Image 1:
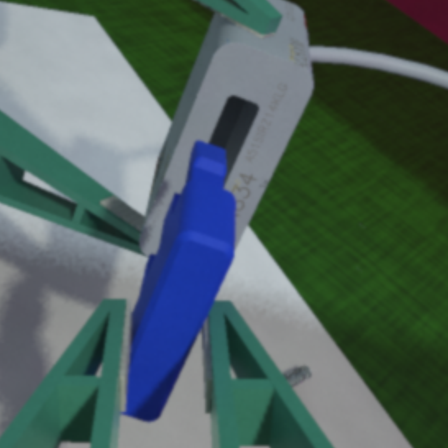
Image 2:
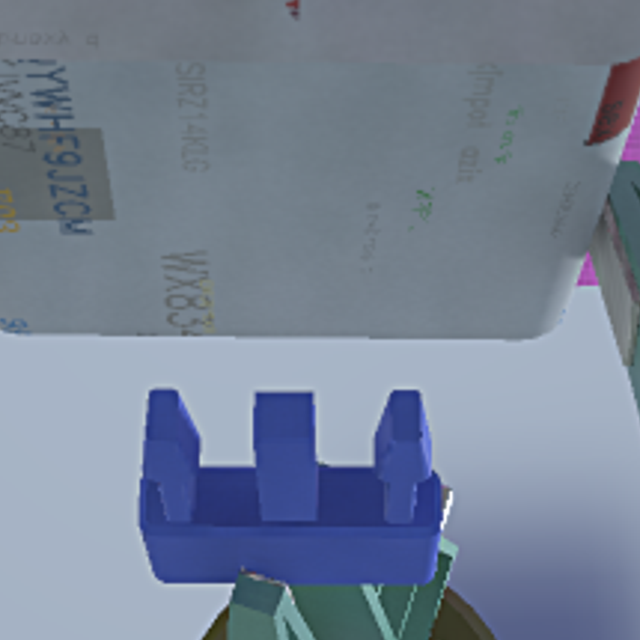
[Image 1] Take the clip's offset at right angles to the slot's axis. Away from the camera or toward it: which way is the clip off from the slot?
toward

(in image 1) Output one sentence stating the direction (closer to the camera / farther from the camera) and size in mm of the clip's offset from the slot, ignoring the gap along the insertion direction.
The clip is 2.7 mm closer to the camera.

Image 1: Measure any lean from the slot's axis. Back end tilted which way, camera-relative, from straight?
Toward the camera.

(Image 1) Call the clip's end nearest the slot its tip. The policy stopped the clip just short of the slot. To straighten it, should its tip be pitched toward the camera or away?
Its tip should be pitched toward the camera.

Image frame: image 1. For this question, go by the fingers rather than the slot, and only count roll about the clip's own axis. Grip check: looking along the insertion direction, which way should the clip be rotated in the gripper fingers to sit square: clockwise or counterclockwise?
Counterclockwise

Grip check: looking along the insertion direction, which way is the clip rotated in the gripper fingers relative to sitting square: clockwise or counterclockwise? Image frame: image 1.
Clockwise

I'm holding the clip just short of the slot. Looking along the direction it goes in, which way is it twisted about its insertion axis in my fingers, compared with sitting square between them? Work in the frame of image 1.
Clockwise

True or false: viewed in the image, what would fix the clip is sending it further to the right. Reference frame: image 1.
True
